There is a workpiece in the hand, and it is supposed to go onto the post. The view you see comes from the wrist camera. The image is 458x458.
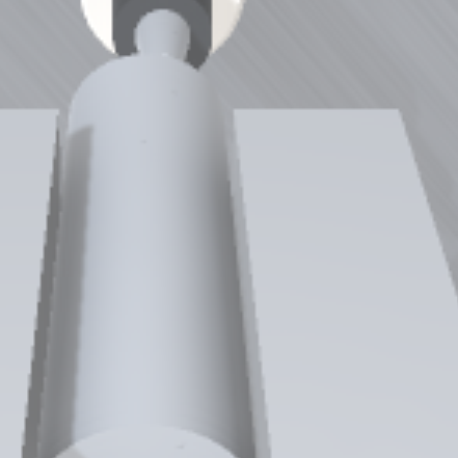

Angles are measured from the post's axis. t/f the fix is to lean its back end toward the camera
true
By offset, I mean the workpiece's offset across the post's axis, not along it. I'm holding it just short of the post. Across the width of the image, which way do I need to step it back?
To the right.
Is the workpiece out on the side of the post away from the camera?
Yes
